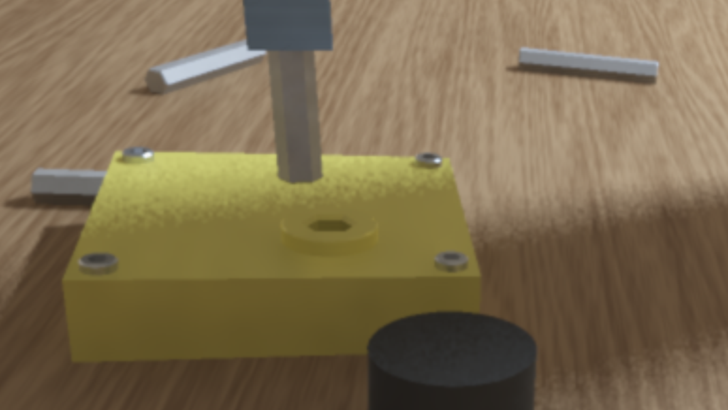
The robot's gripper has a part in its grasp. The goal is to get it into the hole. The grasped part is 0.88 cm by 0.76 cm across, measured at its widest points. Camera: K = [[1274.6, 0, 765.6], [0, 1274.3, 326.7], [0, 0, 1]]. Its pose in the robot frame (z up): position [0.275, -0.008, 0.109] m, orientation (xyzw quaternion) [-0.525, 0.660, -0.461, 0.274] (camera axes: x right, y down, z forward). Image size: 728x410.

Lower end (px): (300, 179)
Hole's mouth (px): (329, 222)
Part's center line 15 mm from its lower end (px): (295, 107)
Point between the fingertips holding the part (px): (289, 38)
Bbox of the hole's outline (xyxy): [307, 215, 351, 230]
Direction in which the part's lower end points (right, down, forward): [-0.05, 0.93, 0.35]
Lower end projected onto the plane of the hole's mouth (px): (302, 225)
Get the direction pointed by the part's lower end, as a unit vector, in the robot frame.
[-0.10, -0.04, -0.99]
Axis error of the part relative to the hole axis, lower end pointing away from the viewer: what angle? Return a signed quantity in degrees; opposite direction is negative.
-6
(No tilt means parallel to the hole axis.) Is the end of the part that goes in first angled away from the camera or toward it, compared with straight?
toward
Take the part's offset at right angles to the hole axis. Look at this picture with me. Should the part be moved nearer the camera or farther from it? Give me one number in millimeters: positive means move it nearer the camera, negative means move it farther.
-2 mm
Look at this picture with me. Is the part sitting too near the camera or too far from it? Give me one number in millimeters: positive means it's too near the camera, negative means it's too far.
+2 mm
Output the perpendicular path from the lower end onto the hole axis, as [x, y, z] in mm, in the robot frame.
[1.7, -5.4, 0.0]
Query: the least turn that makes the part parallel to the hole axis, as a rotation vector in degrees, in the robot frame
[2, -6, 0]
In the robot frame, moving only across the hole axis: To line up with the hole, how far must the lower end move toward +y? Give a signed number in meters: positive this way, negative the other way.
-0.005
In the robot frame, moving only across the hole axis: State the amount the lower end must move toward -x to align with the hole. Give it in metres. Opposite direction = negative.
-0.002
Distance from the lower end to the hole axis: 0.006 m
